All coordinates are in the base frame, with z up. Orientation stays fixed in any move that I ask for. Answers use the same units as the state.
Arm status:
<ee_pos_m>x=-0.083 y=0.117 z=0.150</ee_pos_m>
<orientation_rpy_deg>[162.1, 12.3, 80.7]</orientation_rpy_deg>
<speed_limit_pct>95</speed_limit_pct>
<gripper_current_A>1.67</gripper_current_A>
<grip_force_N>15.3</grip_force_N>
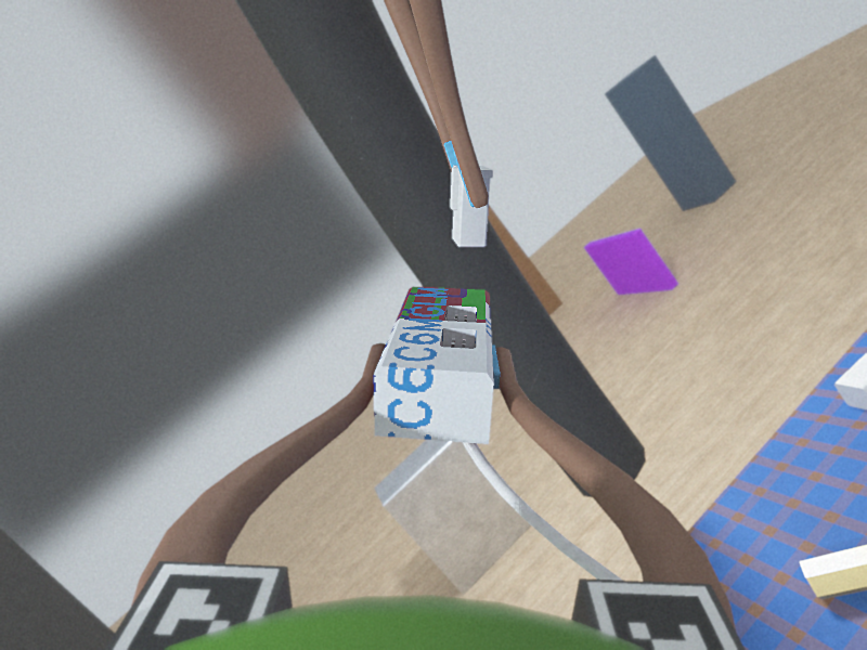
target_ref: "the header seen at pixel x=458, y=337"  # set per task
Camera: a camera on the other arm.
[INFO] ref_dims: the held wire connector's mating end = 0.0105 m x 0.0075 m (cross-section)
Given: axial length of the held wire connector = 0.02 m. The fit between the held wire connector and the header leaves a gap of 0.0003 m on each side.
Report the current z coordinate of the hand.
0.150
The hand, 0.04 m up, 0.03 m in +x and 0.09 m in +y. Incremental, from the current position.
x=0.030 y=0.090 z=0.040
